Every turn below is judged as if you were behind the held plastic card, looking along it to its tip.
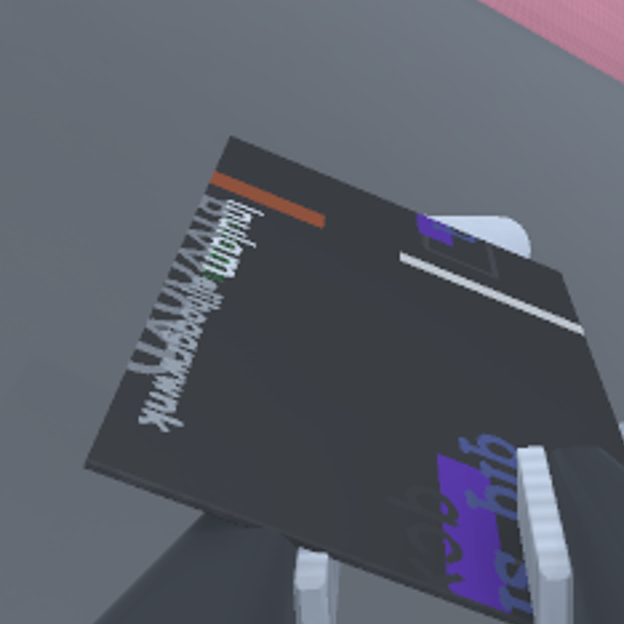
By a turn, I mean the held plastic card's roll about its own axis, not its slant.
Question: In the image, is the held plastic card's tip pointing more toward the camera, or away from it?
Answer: Away

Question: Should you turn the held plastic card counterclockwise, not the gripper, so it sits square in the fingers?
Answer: Yes

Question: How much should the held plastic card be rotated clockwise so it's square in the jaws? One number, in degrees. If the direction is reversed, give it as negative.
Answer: -27
